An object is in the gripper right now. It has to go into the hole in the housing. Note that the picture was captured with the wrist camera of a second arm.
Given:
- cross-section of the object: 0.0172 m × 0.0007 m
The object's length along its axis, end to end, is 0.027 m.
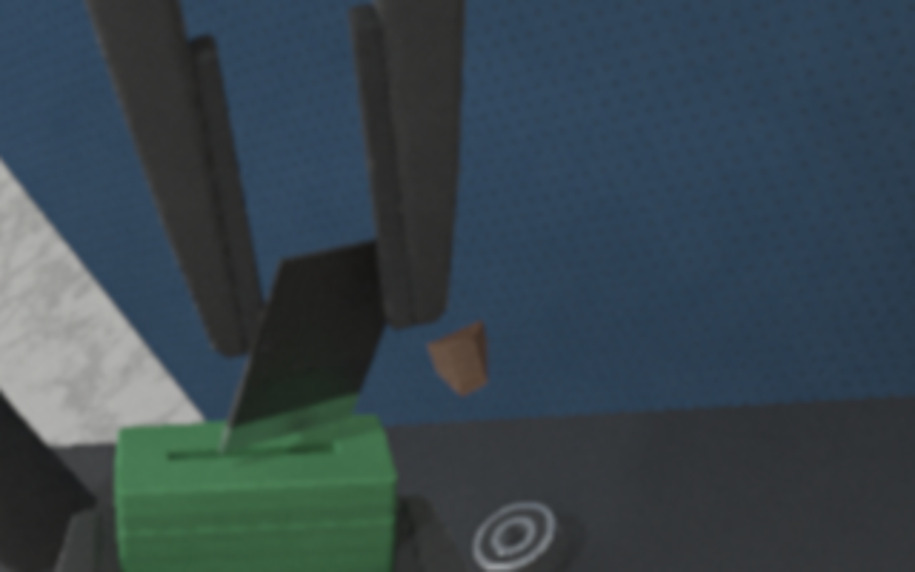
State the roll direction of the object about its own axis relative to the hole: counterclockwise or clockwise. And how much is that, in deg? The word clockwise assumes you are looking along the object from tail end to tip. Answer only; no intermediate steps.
Counterclockwise, 29 degrees
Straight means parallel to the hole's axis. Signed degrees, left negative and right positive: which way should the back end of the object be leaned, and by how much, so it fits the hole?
-14°
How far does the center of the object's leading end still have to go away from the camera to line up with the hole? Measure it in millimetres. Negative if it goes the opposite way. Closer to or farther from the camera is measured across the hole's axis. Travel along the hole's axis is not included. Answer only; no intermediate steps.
0.1
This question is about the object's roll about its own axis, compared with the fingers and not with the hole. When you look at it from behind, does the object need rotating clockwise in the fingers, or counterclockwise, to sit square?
clockwise
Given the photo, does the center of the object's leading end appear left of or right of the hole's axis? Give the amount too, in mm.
Right, 3.8 mm
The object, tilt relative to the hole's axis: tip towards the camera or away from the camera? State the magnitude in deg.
Away, 14 degrees
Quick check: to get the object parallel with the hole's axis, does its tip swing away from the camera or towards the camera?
Towards
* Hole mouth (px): [252, 450]
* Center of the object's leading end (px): [286, 433]
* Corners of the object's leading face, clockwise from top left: [218, 450], [347, 413], [350, 417], [221, 454]
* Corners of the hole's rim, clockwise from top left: [168, 449], [334, 441], [336, 451], [168, 459]
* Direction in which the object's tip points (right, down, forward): [-0.19, 0.71, 0.68]
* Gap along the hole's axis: 2.2 mm
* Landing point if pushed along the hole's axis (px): [286, 450]
